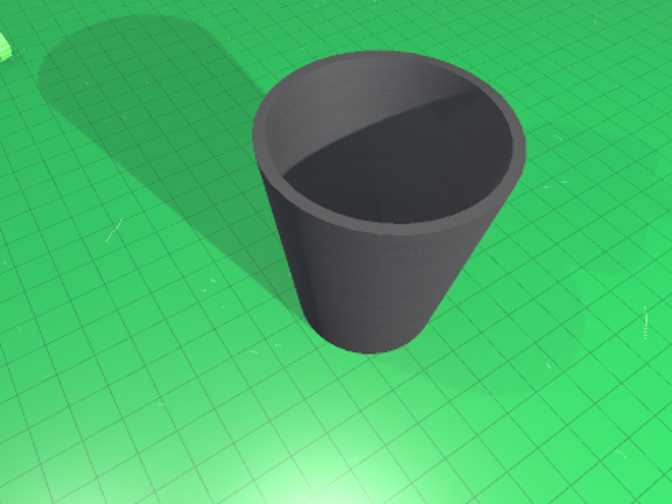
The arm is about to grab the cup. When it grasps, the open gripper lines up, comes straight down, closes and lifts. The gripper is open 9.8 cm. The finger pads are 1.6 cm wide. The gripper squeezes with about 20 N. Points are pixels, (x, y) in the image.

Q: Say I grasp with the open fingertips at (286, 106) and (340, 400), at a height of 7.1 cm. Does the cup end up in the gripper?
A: No.
